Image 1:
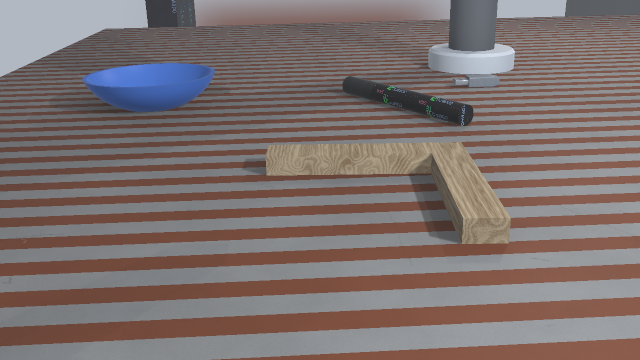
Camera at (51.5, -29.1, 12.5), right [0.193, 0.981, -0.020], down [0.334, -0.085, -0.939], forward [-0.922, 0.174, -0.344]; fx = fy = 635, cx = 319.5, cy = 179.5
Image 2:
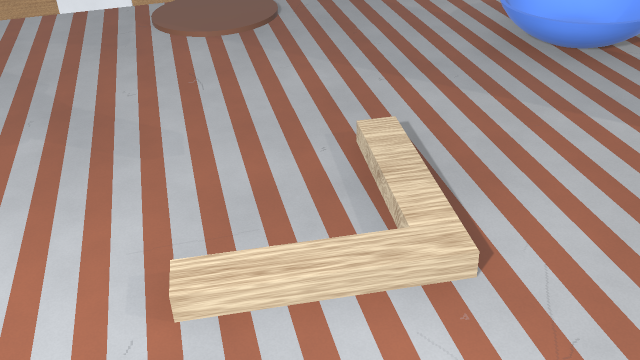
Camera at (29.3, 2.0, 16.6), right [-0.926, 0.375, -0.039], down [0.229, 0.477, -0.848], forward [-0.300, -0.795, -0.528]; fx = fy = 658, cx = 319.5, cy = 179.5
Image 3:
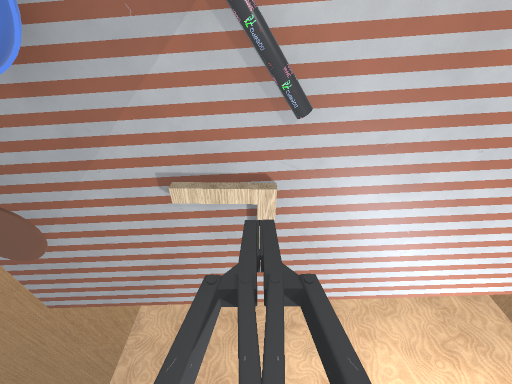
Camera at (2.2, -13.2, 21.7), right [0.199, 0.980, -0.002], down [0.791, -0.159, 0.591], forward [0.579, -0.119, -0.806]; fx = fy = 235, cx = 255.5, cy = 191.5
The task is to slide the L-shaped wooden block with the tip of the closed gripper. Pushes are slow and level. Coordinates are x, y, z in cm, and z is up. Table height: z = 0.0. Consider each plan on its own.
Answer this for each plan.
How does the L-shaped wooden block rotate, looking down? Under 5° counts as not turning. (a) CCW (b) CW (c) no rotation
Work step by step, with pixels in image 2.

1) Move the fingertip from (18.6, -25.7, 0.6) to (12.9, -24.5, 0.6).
Center of mass: (363, 221)
Path: (321, 138) to (430, 125)
Looking along the push, its line passes 7.5 cm left of the center of mass.
Pushing on the left turns it clockwise.
Answer: b

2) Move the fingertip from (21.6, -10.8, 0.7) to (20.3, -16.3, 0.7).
Center of mass: (363, 221)
Path: (410, 357) to (372, 249)
Looking along the push, its line passes 0.1 cm left of the center of mass.
That leaves almost no lever to turn it.
Answer: c

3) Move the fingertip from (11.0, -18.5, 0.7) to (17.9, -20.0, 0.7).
Center of mass: (363, 221)
Path: (533, 169) to (385, 188)
Looking along the push, its line passes 2.1 cm right of the center of mass.
Pushing on the right turns it counterclockwise.
Answer: a

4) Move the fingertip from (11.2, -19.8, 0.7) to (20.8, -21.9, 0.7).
Center of mass: (363, 221)
Path: (513, 157) to (308, 183)
Looking along the push, its line passes 3.4 cm right of the center of mass.
Pushing on the right turns it counterclockwise.
Answer: a

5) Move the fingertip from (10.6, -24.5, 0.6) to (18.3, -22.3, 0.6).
Center of mass: (363, 221)
Path: (469, 116) to (355, 167)
Looking along the push, its line passes 3.5 cm right of the center of mass.
Pushing on the right turns it counterclockwise.
Answer: a

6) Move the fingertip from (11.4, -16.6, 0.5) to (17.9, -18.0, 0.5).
Center of mass: (363, 221)
Path: (553, 196) to (405, 216)
Looking along the push, its line passes 0.1 cm right of the center of mass.
That leaves almost no lever to turn it.
Answer: c
